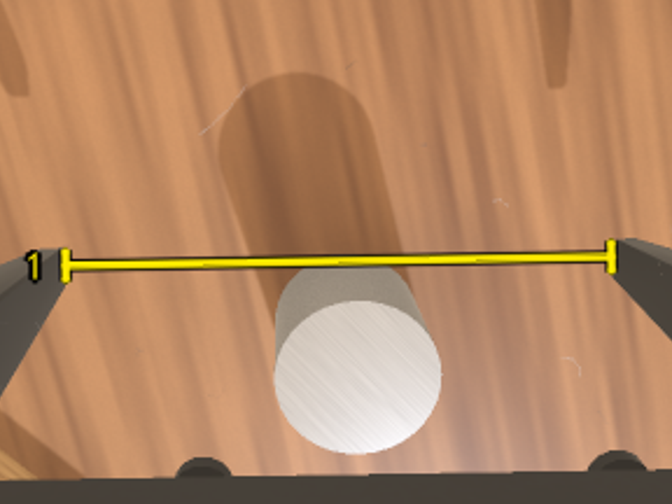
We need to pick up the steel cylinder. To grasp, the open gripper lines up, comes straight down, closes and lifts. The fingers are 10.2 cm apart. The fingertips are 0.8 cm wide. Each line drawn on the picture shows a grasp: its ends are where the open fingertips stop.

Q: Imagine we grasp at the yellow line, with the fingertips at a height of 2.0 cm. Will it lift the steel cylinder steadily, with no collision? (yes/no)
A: no
